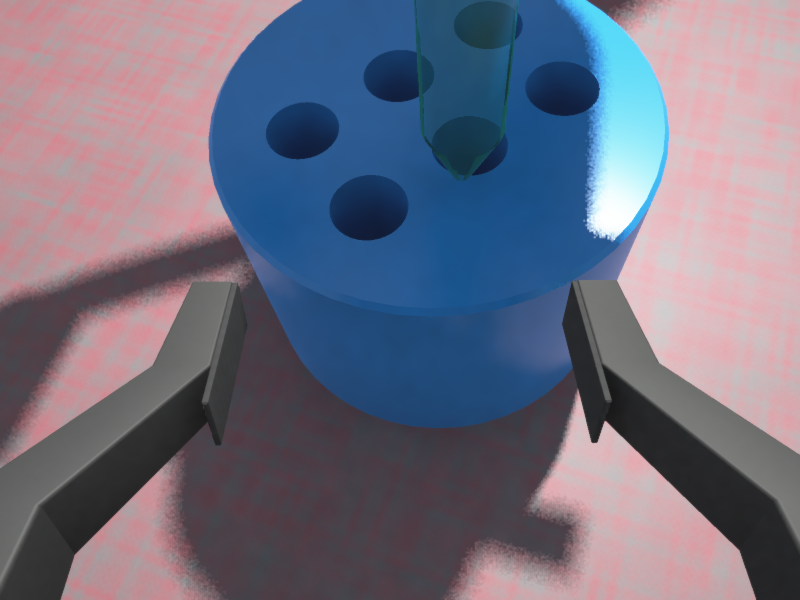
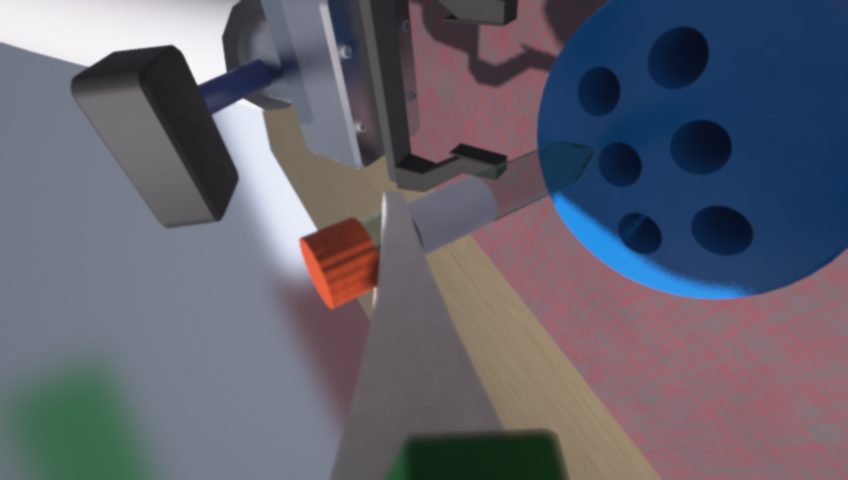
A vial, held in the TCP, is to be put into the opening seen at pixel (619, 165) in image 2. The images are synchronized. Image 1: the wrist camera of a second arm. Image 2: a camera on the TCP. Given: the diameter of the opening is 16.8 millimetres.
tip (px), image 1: (461, 173)
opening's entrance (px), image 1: (469, 145)
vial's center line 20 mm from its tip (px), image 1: (463, 103)
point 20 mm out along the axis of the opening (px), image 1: (472, 76)
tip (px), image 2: (589, 151)
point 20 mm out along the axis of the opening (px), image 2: (582, 182)
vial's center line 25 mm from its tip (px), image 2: (542, 172)
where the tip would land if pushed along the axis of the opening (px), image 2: (595, 148)
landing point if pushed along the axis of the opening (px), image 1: (461, 184)
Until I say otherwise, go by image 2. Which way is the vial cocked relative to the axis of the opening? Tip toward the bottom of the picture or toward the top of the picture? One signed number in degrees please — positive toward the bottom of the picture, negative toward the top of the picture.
0
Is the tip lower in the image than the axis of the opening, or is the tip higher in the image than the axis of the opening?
higher
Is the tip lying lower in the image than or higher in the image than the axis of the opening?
higher
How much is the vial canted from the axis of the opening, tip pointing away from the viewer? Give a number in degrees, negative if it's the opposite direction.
0
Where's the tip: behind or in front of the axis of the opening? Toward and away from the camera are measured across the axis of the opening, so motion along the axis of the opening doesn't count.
behind
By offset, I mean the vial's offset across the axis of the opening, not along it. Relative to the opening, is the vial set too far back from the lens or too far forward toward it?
Too far back from the lens, 6 mm.
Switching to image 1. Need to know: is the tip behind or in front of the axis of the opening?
in front
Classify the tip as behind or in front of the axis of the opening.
in front
